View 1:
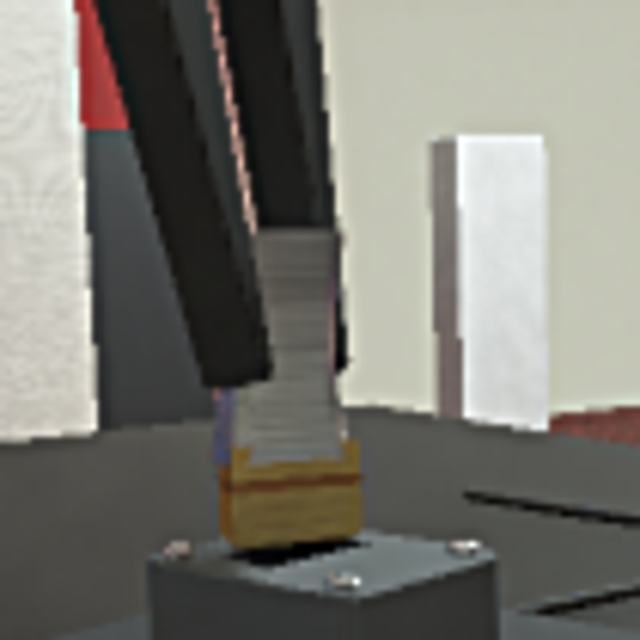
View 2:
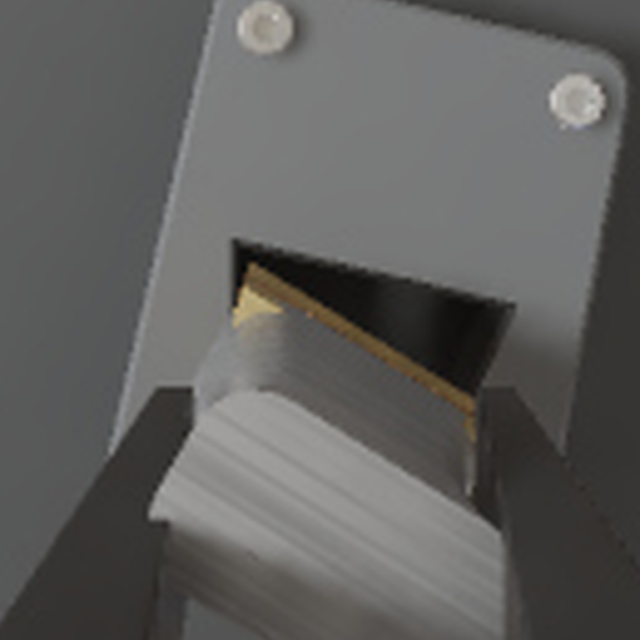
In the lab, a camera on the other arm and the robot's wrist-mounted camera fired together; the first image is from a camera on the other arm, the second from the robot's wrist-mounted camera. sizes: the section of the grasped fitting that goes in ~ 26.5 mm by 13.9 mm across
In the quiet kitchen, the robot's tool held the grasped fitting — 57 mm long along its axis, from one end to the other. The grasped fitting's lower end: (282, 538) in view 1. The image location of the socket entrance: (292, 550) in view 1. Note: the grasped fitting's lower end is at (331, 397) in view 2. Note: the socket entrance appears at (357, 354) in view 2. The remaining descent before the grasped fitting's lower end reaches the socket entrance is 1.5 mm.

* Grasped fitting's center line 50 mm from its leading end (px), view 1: (275, 268)
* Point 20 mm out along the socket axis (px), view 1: (288, 442)
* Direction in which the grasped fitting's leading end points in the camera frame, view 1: [0.02, 1.00, 0.08]
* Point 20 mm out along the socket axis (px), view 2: (371, 391)
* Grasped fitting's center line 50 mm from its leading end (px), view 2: (334, 533)
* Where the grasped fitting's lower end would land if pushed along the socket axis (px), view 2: (330, 394)
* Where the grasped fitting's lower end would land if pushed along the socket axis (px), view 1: (282, 546)
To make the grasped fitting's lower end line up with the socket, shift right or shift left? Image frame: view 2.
Right
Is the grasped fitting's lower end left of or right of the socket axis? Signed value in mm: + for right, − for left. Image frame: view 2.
-3
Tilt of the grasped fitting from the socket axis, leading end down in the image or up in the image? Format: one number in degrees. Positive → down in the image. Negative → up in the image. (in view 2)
-0.8
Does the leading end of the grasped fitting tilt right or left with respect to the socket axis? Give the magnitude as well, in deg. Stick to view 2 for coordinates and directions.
Right, 2.7°
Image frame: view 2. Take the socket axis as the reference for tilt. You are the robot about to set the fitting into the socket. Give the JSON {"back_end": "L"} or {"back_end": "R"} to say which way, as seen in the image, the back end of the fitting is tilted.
{"back_end": "L"}
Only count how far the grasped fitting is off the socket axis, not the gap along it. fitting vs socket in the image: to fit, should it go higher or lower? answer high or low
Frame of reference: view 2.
high
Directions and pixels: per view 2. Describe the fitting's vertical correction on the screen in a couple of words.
Move it up
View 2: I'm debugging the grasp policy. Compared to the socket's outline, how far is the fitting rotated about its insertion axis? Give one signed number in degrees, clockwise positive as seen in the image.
17.7°
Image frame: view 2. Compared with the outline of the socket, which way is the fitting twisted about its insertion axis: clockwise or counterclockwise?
It's twisted clockwise.
